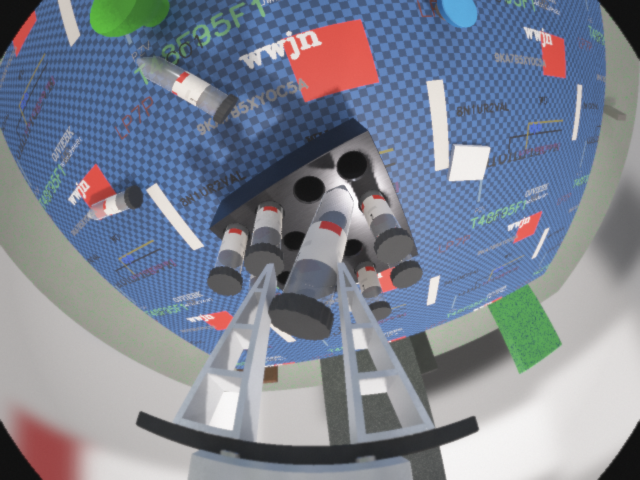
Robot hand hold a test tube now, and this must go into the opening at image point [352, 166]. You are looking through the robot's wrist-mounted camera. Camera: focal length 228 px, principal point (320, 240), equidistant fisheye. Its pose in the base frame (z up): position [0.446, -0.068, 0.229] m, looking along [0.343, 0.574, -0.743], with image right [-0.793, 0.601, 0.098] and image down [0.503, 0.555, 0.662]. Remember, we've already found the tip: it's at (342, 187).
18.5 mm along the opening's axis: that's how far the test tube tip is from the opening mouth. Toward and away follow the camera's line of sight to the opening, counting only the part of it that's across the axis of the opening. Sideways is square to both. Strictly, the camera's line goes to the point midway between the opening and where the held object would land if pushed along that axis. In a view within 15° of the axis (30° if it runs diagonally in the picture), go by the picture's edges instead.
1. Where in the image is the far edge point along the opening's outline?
(358, 178)
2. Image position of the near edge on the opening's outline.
(347, 153)
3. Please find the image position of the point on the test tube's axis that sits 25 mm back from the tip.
(337, 205)
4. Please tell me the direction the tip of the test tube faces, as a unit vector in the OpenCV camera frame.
[0.24, -0.68, 0.70]
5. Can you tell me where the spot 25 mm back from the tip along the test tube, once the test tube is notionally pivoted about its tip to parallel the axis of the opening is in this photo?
(349, 204)
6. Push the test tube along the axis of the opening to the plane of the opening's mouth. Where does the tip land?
(338, 177)
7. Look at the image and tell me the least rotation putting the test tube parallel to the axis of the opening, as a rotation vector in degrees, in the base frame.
[-10, -17, 0]
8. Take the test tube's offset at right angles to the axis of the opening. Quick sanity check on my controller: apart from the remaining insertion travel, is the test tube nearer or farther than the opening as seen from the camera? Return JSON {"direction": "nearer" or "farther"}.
{"direction": "farther"}
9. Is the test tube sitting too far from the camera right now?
Yes
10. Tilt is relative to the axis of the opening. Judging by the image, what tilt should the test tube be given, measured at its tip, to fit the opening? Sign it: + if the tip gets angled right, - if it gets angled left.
-19°
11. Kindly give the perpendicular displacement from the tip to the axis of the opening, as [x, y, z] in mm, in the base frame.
[-15.5, -1.1, 0.0]
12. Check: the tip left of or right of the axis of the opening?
Left
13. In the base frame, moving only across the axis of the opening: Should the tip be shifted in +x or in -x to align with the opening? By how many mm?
15.5 mm -x
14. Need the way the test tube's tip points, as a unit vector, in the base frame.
[-0.29, 0.17, -0.94]
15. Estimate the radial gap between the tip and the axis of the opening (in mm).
15.5
